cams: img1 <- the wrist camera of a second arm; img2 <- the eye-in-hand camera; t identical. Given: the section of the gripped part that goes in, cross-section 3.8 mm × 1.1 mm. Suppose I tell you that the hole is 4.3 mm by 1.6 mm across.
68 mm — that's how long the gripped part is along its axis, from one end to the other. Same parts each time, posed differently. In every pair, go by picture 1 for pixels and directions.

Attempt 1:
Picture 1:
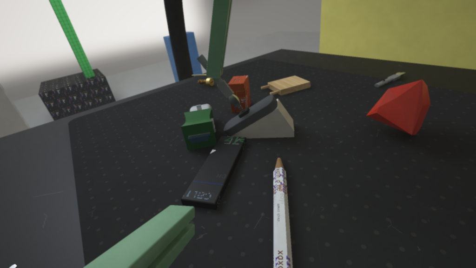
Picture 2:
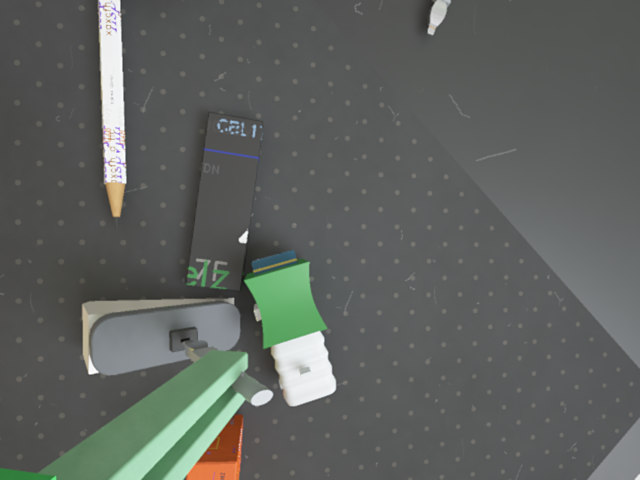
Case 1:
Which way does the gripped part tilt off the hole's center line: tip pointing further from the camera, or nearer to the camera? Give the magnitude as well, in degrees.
0°
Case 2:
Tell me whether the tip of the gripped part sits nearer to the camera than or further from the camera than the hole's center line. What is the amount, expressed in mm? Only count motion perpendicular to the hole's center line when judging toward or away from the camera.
0.0 mm
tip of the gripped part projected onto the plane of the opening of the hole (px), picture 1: (243, 111)

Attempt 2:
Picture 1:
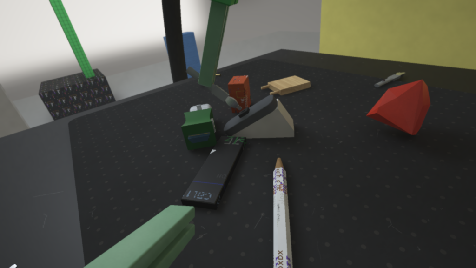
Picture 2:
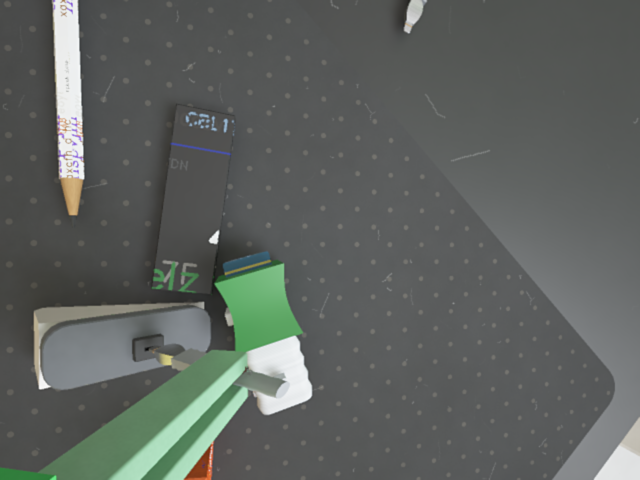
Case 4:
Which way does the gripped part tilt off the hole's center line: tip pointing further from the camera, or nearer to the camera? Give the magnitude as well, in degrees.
7° nearer
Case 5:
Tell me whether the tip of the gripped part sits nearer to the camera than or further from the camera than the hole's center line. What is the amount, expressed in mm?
1.1 mm nearer
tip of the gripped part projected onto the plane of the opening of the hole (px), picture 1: (243, 111)
